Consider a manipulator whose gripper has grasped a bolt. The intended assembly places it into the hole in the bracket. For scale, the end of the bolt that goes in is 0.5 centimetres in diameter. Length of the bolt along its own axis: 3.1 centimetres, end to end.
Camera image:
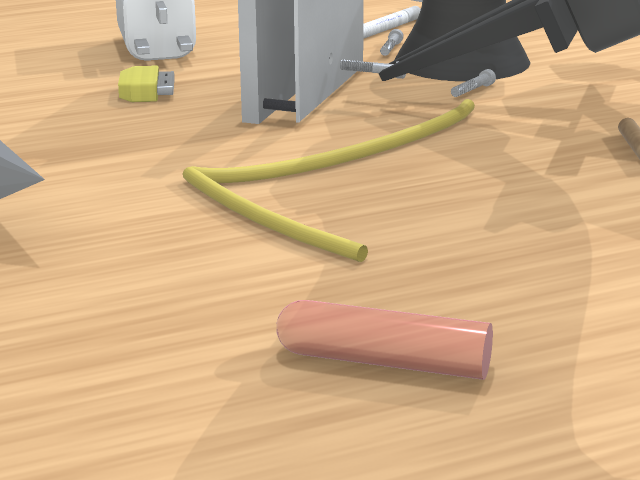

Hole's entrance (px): (330, 58)
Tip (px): (341, 64)
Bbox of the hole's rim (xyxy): [328, 52, 332, 64]
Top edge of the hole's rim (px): (331, 52)
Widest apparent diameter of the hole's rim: 12 px
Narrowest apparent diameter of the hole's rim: 4 px
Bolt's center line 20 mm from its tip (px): (382, 68)
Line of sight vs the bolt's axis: 72 deg
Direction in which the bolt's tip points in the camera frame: [-0.94, -0.13, 0.31]
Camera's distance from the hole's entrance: 66.9 cm
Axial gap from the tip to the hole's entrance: 5.9 mm
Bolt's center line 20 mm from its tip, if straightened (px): (382, 68)
